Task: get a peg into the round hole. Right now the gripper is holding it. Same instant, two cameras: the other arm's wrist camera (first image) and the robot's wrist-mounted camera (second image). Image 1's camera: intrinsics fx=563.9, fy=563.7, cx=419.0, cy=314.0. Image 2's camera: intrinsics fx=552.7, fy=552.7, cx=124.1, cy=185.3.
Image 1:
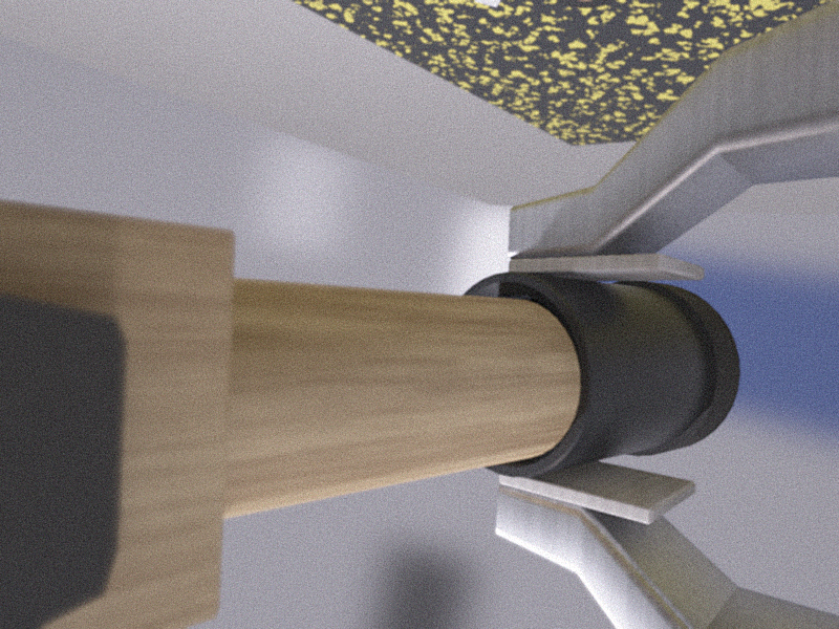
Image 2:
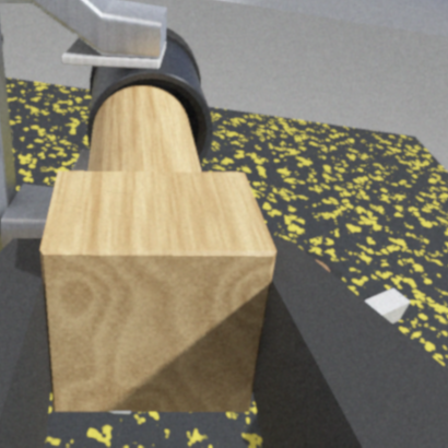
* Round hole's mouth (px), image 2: (149, 133)
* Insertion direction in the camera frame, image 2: [0.00, -0.48, 0.88]
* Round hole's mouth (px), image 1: (502, 373)
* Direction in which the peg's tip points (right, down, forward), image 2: [0.00, -0.48, 0.88]
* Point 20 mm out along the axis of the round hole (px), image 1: (414, 377)
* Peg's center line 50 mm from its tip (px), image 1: (225, 394)
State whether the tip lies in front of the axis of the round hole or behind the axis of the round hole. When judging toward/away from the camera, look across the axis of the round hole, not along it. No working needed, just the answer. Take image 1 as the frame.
In front
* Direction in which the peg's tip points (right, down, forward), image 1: [0.77, 0.03, 0.64]
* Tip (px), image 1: (512, 377)
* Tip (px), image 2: (141, 132)
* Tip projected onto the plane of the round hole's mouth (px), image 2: (141, 131)
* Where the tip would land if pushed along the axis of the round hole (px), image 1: (513, 377)
